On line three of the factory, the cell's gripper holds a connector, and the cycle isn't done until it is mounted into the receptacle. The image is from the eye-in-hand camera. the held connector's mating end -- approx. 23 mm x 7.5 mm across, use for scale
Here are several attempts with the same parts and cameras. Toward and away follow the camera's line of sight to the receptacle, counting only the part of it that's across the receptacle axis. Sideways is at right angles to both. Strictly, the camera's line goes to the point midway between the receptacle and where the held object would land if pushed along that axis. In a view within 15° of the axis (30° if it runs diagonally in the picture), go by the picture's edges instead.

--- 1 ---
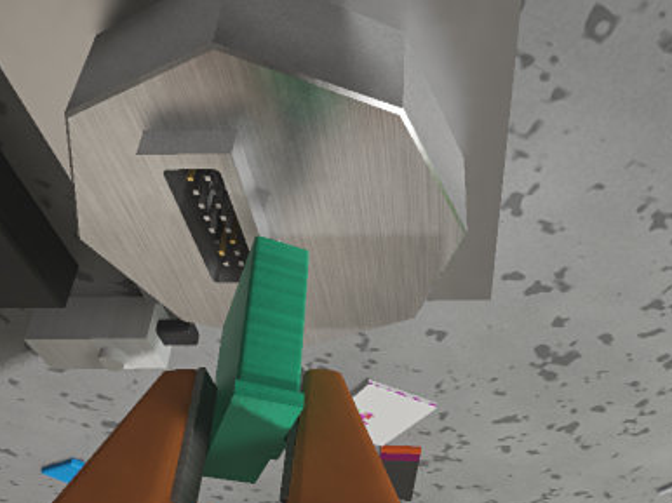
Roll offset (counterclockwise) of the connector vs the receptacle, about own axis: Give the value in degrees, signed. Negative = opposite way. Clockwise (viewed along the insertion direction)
-27

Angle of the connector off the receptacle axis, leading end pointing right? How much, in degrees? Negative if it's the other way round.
-1

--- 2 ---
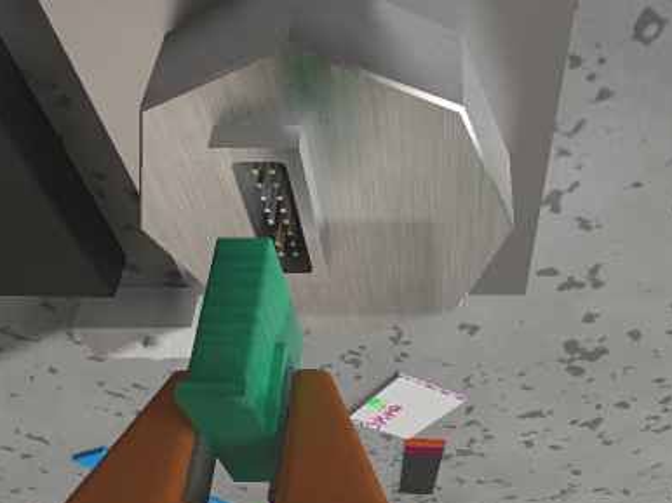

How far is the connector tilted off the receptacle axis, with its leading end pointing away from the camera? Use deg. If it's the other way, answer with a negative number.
0

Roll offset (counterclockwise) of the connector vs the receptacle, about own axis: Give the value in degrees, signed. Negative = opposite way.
0

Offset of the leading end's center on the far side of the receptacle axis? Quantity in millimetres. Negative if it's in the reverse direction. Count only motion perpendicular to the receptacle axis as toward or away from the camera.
0.0

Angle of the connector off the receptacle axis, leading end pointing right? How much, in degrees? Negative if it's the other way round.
0

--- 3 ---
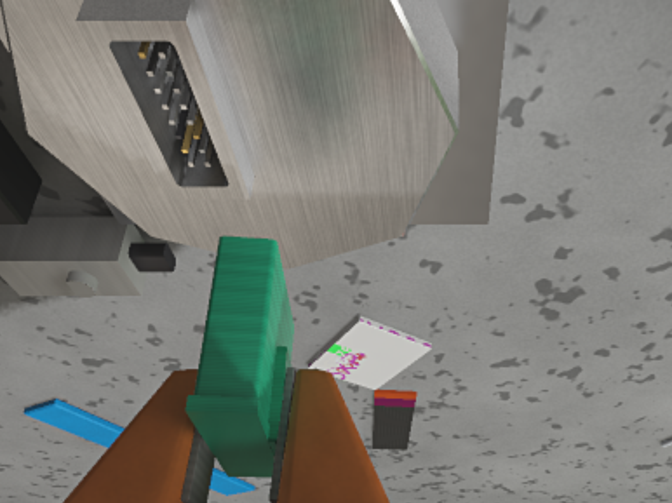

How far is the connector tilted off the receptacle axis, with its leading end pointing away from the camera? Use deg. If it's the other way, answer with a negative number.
-2

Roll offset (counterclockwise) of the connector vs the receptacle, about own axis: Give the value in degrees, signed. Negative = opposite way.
-6

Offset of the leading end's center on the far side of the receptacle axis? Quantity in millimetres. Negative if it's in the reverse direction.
9.8

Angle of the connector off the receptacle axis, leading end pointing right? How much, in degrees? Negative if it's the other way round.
-1

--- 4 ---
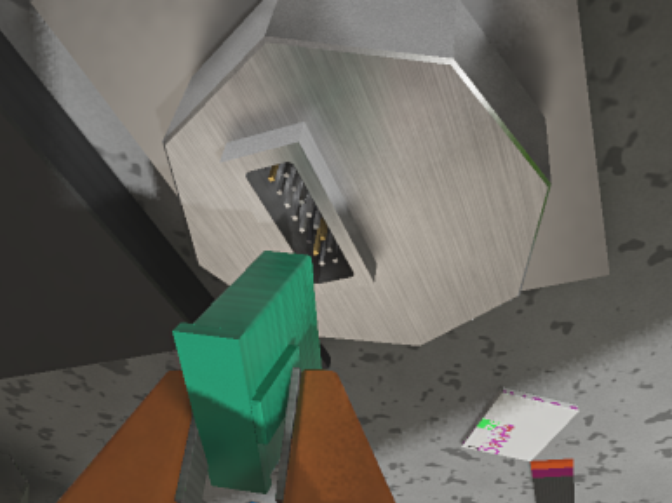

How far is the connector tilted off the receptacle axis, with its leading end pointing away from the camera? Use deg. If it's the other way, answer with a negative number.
15

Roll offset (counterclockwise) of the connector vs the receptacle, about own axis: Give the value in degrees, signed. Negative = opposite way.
-17

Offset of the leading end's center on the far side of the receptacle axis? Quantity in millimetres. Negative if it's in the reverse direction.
6.1

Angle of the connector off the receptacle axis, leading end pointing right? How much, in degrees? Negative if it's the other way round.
14

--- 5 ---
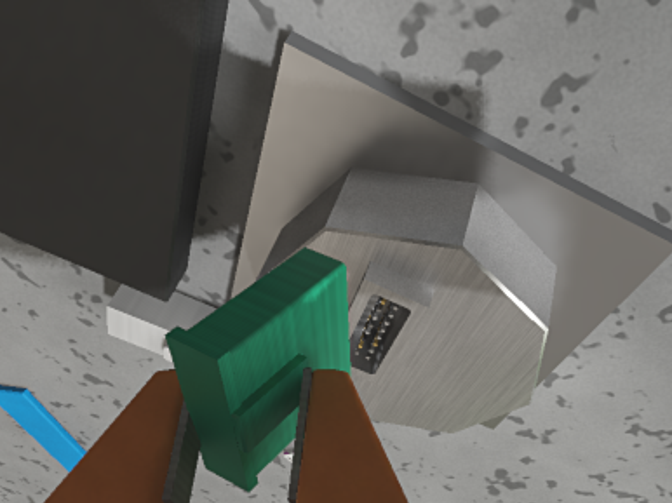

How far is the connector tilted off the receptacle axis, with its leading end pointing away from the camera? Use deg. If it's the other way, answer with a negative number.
4

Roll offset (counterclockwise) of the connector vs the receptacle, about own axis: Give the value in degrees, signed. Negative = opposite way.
23

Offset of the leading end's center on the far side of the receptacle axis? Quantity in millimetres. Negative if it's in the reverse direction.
-22.4

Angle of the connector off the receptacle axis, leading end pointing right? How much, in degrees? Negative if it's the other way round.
21

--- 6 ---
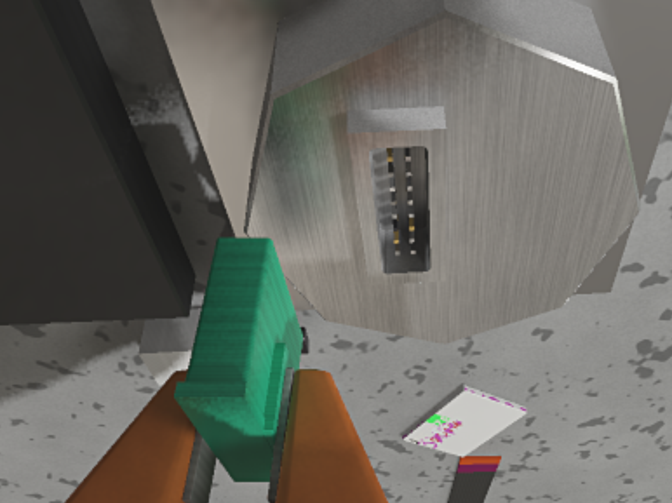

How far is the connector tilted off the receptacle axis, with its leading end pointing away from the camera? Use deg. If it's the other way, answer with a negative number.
-3

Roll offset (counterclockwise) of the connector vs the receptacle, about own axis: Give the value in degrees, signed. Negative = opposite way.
0

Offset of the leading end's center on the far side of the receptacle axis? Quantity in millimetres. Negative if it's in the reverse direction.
9.2

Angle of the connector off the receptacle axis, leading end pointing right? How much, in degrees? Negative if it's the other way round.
4

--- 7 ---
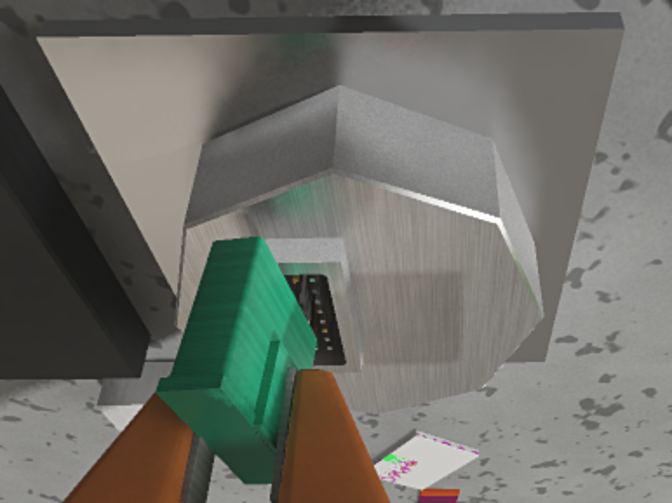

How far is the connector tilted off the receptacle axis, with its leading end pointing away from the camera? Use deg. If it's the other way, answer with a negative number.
1

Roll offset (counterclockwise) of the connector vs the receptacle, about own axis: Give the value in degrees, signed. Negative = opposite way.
10

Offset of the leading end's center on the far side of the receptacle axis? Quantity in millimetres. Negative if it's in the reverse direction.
-6.8

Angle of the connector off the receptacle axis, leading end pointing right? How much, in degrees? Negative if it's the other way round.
4

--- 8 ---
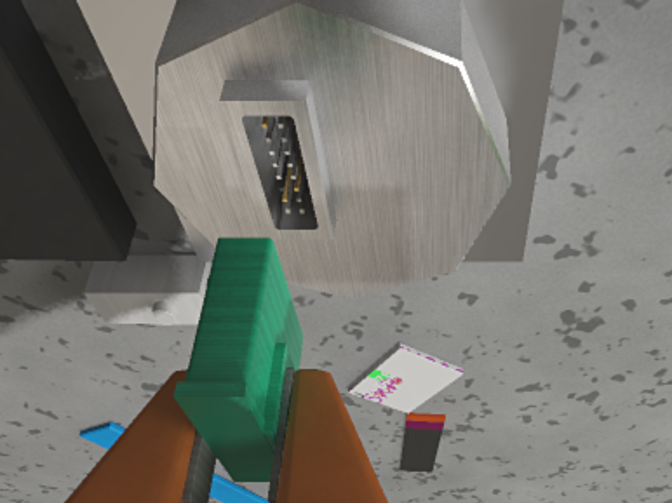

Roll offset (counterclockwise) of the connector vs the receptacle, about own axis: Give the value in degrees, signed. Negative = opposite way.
0

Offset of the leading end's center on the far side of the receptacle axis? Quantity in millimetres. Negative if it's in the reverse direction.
0.0

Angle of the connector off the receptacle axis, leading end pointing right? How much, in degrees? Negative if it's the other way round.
0
